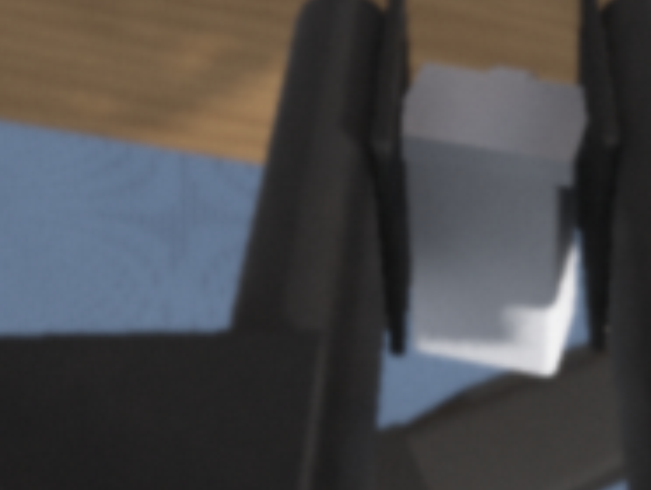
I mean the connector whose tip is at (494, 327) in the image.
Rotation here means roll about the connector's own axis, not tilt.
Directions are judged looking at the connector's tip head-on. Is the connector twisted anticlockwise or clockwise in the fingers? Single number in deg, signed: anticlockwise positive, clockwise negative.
15

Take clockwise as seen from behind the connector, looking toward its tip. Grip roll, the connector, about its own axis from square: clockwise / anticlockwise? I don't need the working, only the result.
clockwise

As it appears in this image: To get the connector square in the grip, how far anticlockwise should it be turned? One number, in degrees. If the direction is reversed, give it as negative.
15
